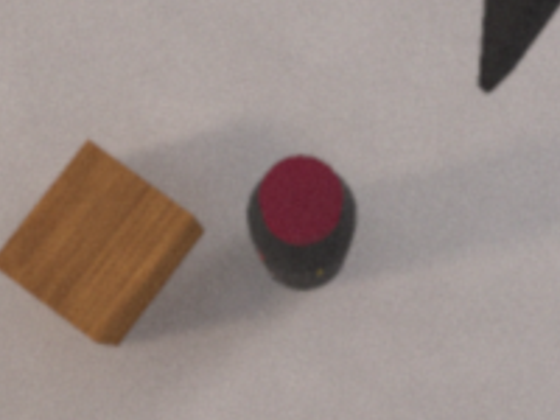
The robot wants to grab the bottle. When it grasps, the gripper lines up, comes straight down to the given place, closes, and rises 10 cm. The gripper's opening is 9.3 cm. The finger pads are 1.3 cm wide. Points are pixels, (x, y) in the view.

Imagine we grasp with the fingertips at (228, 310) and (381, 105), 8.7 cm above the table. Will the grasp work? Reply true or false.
true
